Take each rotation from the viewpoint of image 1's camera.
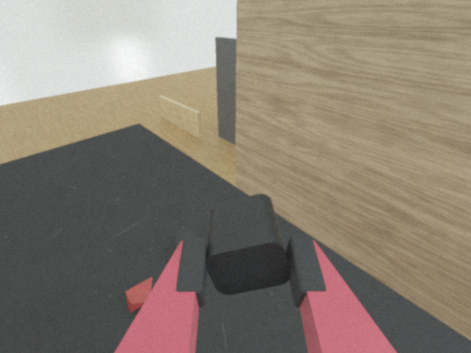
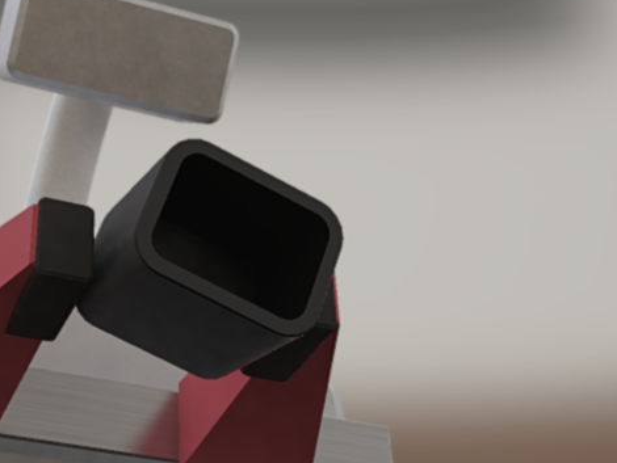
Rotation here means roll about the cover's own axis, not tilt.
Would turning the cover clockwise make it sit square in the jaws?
yes

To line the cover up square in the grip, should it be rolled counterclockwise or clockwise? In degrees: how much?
clockwise, 16°
